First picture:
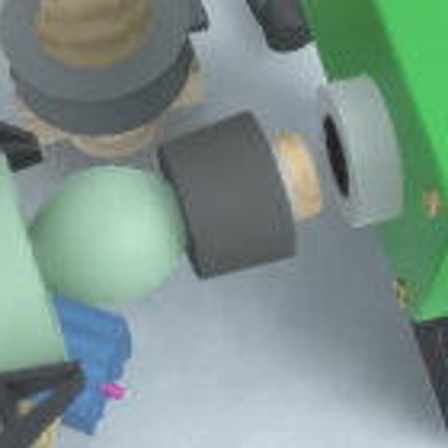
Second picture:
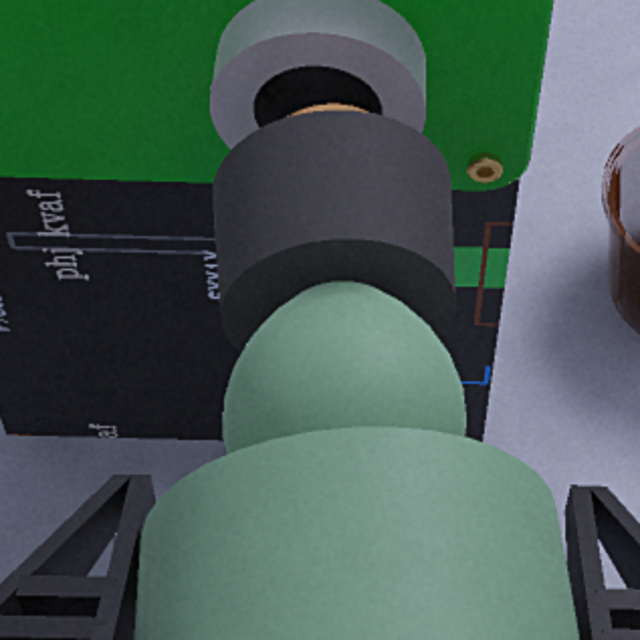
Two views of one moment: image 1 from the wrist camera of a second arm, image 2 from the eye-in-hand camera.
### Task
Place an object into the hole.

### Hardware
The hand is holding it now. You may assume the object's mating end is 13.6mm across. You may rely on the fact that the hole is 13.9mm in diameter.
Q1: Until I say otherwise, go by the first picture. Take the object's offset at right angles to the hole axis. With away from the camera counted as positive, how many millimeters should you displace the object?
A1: 1.0 mm
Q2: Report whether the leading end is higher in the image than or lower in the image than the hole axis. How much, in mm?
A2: 1.3 mm lower
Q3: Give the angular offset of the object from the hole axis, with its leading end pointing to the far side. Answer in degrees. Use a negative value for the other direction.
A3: 3
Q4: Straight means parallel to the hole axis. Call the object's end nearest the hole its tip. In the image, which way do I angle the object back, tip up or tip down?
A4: Tip down
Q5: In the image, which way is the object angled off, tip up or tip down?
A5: Tip up
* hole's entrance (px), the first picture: [336, 156]
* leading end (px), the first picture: [306, 171]
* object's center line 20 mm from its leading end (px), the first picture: [184, 211]
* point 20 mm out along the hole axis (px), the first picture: [212, 184]
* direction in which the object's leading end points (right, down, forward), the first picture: [0.93, -0.29, 0.23]
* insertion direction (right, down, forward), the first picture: [0.96, -0.22, 0.18]
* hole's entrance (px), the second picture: [318, 112]
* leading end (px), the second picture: [330, 148]
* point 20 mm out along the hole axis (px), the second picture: [305, 262]
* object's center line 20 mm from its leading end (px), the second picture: [338, 305]
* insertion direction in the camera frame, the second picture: [0.01, -0.71, 0.71]
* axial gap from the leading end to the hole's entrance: 5.4 mm
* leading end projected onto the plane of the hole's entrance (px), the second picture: [332, 110]
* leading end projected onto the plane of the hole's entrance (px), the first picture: [339, 164]
